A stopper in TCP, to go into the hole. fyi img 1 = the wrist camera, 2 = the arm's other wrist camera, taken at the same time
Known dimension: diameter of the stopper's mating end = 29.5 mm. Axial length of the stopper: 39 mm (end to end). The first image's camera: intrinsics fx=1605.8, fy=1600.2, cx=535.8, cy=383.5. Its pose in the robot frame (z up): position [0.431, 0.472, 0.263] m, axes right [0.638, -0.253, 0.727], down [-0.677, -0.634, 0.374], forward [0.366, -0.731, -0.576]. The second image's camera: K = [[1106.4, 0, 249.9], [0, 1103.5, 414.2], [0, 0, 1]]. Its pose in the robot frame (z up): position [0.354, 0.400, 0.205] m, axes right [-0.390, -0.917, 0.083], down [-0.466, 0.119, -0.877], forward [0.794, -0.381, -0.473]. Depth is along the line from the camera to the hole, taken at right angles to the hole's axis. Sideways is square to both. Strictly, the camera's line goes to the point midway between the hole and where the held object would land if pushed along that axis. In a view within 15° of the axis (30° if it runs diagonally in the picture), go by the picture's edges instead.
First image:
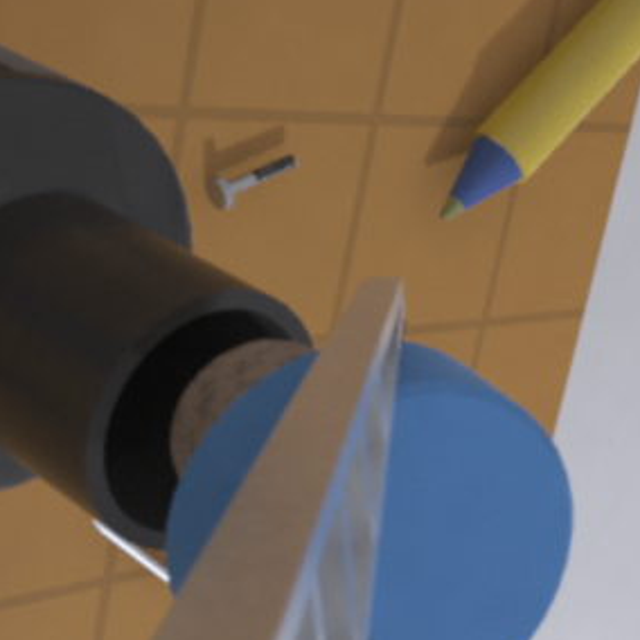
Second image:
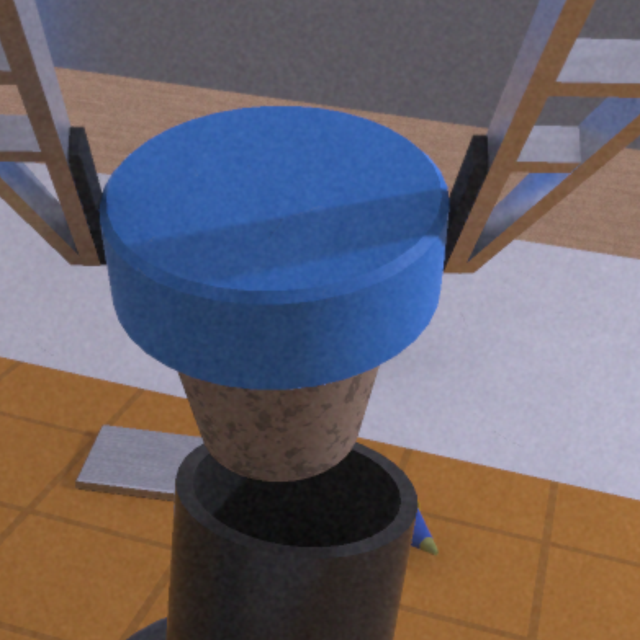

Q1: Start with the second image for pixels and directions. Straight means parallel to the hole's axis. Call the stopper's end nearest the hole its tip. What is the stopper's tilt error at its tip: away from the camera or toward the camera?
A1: The tip is off by 16.5° away from the camera.

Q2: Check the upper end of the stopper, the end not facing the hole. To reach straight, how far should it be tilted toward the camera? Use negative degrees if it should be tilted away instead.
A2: -16.5°

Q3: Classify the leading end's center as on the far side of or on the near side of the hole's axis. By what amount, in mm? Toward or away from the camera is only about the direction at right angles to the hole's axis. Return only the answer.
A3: far side, 1 mm

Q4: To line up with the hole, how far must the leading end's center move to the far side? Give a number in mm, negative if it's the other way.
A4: -1
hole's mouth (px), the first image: (208, 422)
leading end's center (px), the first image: (261, 427)
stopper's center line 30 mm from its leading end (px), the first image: (368, 535)
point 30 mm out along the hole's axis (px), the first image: (369, 524)
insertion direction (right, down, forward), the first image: [-0.73, -0.37, 0.58]
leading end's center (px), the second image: (279, 422)
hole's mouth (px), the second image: (296, 486)
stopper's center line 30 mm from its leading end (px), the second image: (274, 250)
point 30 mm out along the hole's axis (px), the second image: (320, 296)
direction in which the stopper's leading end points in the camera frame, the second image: [0.04, 0.72, 0.70]
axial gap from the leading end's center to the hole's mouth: 10 mm
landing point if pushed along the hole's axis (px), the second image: (273, 481)
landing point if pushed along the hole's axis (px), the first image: (211, 396)

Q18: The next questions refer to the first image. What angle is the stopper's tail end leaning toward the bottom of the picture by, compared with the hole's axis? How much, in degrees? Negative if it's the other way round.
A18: 7.4

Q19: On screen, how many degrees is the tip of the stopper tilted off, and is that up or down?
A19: 7.4°, up
